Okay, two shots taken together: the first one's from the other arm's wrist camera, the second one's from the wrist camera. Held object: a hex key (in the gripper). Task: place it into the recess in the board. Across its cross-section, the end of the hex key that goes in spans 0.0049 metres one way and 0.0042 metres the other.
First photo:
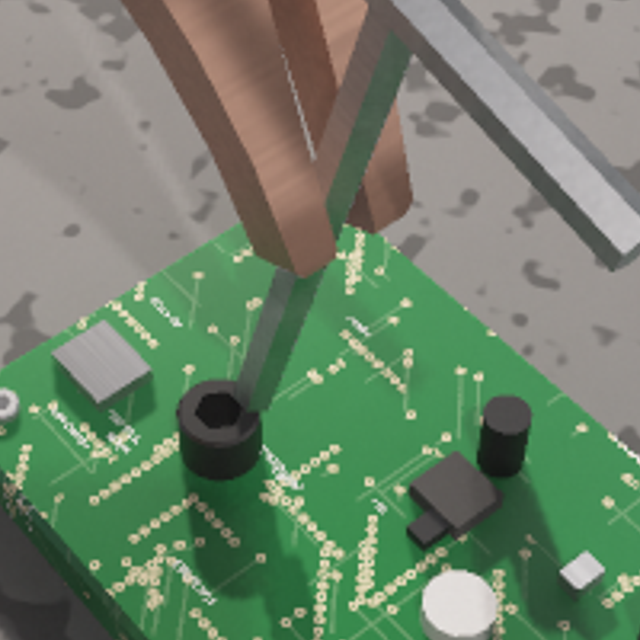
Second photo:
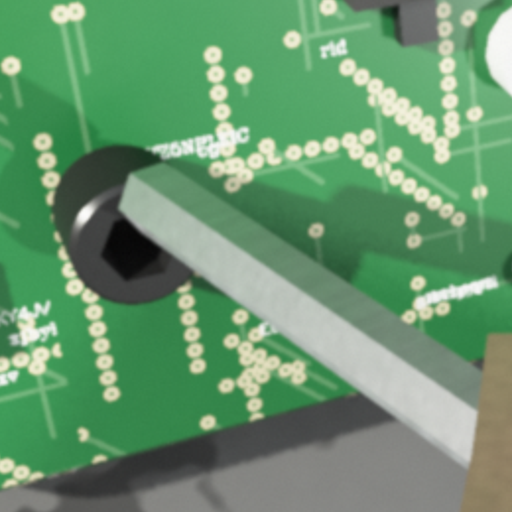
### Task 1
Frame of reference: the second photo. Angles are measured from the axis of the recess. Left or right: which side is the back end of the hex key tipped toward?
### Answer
Right

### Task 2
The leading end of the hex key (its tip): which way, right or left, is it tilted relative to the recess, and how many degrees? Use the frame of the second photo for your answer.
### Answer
Left, 14.8°

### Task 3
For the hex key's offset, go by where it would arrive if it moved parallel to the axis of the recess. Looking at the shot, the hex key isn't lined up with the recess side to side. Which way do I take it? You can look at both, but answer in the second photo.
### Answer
Left

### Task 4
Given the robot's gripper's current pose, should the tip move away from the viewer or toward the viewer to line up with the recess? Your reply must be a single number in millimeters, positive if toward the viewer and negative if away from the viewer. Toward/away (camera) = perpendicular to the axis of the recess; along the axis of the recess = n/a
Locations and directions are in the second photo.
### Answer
-3.5

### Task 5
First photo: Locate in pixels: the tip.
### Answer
x=253, y=394

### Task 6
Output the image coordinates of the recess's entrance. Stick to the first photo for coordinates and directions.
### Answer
x=218, y=410

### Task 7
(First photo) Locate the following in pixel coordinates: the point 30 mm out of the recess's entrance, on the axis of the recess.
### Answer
x=209, y=224

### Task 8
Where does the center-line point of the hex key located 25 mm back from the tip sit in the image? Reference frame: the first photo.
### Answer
x=293, y=288

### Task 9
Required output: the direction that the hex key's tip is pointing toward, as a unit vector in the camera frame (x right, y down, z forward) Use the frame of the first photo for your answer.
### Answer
[-0.11, 0.44, 0.89]

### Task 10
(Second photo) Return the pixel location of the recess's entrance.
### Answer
x=140, y=246

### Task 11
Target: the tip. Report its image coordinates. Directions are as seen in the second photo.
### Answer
x=150, y=195

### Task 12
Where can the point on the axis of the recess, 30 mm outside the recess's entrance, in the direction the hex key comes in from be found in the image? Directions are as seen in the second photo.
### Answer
x=264, y=488

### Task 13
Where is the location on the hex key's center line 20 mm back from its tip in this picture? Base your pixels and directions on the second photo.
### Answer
x=316, y=310

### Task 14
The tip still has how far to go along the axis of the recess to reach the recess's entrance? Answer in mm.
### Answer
0.7 mm

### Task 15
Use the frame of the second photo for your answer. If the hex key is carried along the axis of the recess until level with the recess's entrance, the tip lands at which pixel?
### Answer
x=147, y=190

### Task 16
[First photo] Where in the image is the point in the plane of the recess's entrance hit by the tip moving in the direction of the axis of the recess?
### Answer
x=253, y=398
